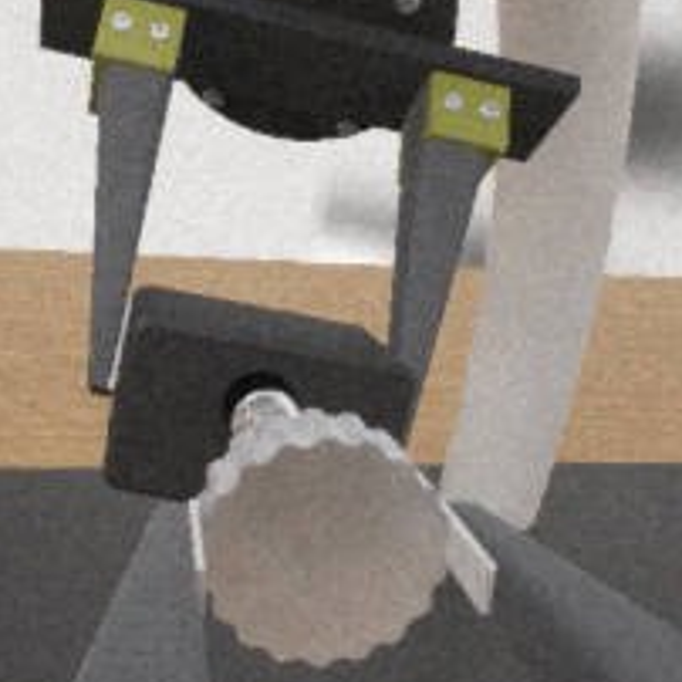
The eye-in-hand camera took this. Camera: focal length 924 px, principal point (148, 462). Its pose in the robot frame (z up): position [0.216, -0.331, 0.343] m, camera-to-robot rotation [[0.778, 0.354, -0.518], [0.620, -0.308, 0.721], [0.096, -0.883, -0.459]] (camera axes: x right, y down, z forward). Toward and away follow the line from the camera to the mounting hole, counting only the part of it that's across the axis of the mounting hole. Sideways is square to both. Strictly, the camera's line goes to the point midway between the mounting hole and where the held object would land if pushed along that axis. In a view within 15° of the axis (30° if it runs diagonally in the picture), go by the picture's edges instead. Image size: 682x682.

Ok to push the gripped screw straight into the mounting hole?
Yes. It's lined up and straight, so push it straight in.
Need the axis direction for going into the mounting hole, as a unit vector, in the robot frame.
[-0.61, 0.78, -0.14]
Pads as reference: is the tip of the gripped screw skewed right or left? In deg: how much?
Left, 1 deg
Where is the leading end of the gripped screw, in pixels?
(266, 423)
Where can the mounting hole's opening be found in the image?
(259, 407)
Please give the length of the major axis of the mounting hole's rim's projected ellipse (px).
76 px
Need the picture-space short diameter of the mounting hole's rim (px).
71 px
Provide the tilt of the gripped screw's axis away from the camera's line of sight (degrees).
19 deg
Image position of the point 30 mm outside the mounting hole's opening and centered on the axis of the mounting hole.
(283, 465)
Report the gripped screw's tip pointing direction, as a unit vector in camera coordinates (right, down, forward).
[-0.01, -0.33, 0.94]
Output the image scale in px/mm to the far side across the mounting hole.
5.4
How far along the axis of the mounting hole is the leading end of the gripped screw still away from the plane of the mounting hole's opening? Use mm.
8.2 mm
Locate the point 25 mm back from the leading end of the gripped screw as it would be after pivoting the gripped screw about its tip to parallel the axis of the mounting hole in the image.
(288, 475)
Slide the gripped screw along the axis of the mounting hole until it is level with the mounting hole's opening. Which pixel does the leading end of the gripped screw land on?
(260, 410)
